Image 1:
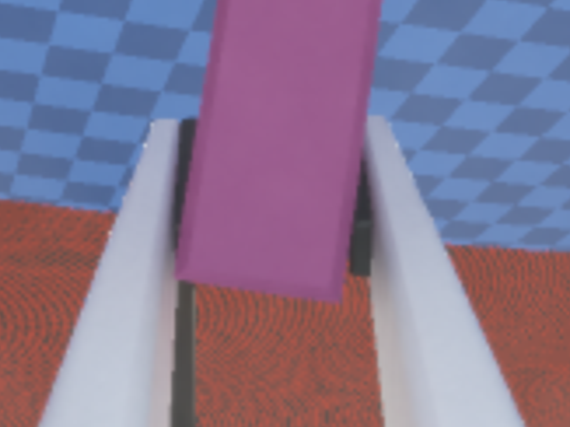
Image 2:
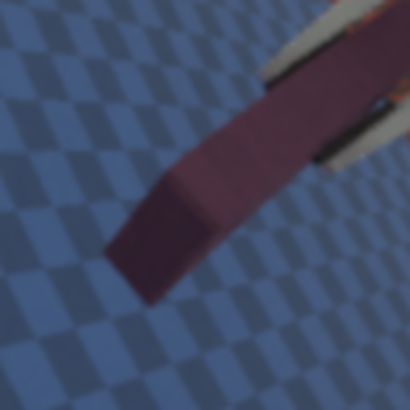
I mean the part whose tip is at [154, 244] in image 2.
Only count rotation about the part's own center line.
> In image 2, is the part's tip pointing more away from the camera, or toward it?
toward
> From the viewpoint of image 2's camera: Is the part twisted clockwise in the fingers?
no
